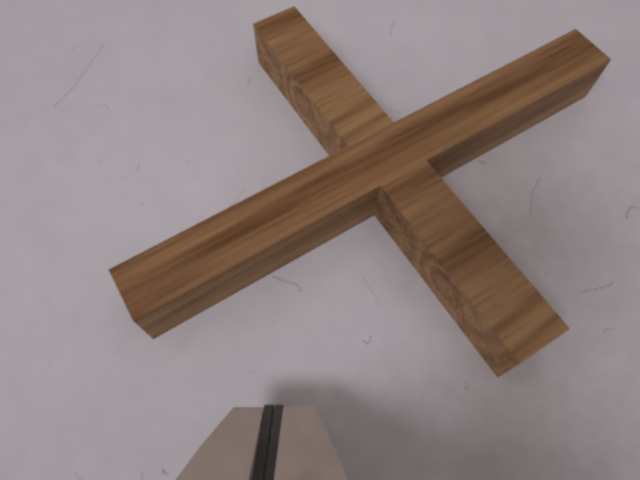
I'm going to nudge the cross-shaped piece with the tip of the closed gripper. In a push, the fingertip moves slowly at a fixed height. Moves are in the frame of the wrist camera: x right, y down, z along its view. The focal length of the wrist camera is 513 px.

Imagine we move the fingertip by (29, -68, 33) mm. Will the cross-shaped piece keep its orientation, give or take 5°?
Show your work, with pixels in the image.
The push goes from (274, 434) to (381, 166).
In the image, it goes mostly up.
The center of mass is at (383, 169). Projected to the push's height, it's at (385, 162).
The push's line passes through the center of mass.
Pushing up, through the center of mass, slides it with almost no turn.
Answer: Yes.
